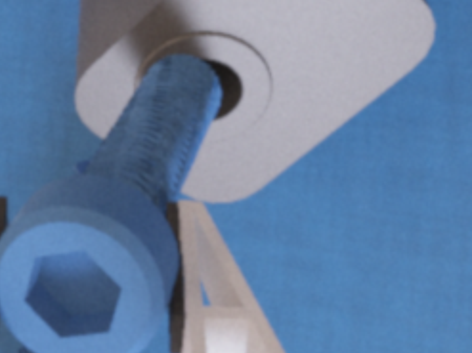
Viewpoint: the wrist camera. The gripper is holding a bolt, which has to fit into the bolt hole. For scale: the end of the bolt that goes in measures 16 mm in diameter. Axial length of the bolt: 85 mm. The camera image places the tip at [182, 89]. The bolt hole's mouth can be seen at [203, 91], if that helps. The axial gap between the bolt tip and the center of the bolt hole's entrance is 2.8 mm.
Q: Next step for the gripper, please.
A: Swing the bolt's back end 11 deg to the right and 18 deg away from the viewer, pivoting on its tip. Shift the bolt 4 mm to the right and 3 mm away from the viewer. Then slide it straight in.
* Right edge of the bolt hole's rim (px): [243, 87]
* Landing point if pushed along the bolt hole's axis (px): [181, 81]
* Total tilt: 21 deg
